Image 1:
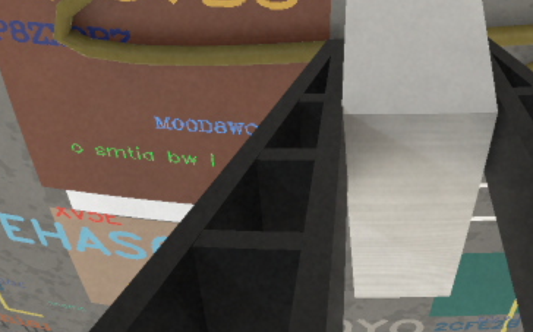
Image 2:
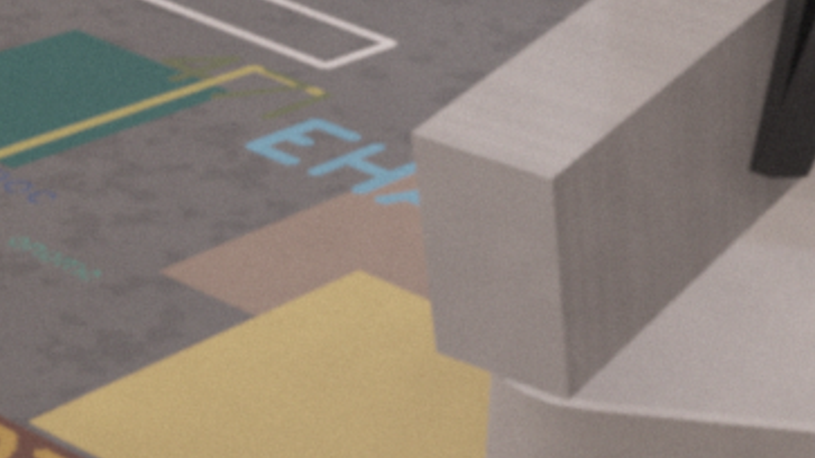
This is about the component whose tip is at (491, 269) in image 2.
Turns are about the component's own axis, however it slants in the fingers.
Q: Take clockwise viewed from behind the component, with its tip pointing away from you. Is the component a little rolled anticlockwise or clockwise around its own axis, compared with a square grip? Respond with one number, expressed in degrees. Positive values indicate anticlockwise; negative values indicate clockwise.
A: -1
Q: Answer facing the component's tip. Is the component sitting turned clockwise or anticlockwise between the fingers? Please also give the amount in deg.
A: anticlockwise, 1 degree
